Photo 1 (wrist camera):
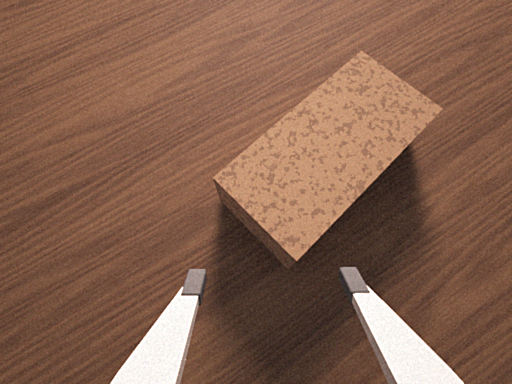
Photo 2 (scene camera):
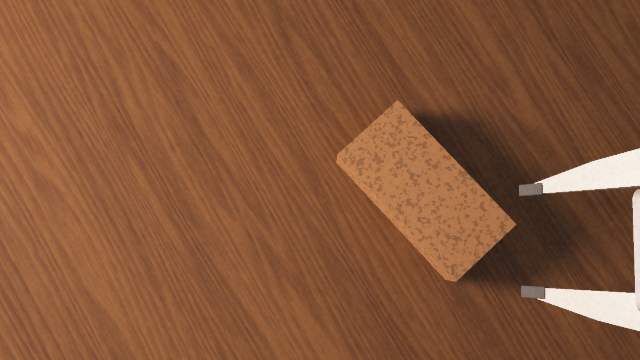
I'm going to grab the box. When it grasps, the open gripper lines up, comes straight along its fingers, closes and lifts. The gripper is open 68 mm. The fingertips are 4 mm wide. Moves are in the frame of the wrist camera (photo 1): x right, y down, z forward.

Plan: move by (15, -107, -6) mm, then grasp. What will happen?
The fingers miss it, and close on air.
